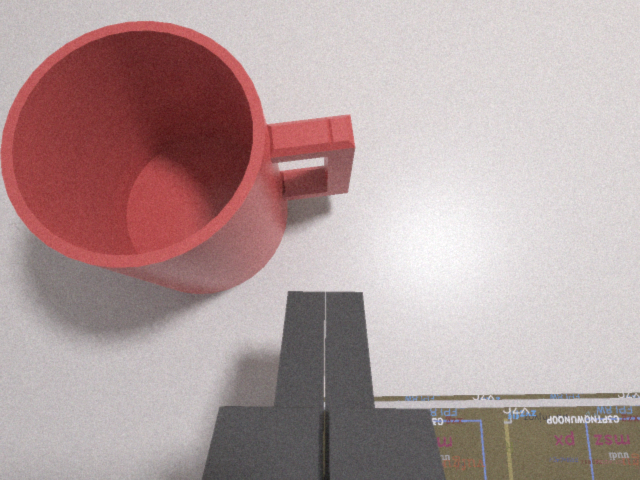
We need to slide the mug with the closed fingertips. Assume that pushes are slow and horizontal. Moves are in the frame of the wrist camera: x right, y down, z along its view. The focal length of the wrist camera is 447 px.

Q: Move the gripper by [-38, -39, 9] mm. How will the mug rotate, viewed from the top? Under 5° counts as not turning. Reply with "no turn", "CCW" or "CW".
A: no turn

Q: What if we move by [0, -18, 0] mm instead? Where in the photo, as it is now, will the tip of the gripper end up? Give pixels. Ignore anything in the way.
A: [325, 247]

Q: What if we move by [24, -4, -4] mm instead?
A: [404, 294]

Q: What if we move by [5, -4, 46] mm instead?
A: [335, 280]

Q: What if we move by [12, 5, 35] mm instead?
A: [355, 304]
